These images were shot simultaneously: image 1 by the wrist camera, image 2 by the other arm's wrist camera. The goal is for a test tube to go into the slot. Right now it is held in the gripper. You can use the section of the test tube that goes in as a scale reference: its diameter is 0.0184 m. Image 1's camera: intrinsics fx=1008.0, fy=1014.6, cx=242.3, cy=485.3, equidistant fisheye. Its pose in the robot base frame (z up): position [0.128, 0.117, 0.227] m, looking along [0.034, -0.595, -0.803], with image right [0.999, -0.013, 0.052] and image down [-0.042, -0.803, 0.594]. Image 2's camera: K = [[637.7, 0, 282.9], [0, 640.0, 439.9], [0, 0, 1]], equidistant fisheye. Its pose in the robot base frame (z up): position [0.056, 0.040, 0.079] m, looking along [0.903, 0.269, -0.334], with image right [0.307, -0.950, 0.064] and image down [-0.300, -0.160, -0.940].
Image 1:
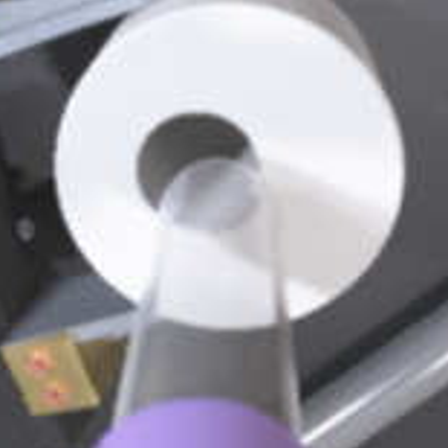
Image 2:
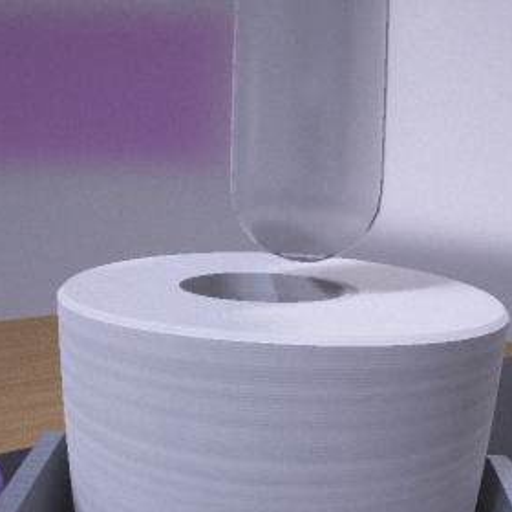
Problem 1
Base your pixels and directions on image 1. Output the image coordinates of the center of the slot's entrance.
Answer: (197, 171)
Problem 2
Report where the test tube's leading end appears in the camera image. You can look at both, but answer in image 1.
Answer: (220, 199)
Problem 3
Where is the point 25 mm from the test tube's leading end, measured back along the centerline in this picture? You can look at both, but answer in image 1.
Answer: (216, 260)
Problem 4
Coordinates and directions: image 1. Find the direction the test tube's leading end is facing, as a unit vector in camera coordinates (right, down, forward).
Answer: [0.00, -0.58, 0.82]
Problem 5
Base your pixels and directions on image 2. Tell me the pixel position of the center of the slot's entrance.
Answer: (262, 285)
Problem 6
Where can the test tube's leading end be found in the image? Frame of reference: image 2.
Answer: (304, 260)
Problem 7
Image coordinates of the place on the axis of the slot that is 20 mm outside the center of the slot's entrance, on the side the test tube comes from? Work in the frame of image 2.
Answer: (270, 117)
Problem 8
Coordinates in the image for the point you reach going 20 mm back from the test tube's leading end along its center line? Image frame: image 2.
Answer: (309, 98)
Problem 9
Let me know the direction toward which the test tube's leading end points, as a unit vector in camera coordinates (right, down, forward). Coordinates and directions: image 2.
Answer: [-0.03, 0.93, 0.38]
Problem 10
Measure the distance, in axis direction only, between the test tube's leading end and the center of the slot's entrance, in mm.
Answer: 3
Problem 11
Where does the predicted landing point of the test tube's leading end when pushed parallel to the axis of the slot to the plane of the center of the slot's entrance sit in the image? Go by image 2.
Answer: (303, 284)
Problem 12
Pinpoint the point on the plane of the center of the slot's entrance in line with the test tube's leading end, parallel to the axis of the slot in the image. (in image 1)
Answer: (221, 193)
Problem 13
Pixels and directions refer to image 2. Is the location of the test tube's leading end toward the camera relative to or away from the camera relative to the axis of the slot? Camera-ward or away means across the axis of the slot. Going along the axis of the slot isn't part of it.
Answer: away
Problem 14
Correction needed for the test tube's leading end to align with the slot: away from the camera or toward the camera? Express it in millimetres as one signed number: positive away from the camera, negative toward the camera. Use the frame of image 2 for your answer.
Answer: -2
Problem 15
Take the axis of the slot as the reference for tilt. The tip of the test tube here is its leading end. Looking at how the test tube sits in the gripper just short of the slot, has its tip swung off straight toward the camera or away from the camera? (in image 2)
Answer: Its tip has swung 2° toward the camera.
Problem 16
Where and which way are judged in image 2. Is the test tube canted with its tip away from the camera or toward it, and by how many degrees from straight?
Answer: Tip toward the camera, 2°
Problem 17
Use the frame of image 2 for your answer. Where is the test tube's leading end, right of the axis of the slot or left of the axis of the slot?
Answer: right
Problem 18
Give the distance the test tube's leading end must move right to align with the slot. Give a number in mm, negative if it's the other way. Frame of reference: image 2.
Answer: -5
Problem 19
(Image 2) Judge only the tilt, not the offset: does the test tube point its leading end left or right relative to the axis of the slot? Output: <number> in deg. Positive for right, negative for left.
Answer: +1
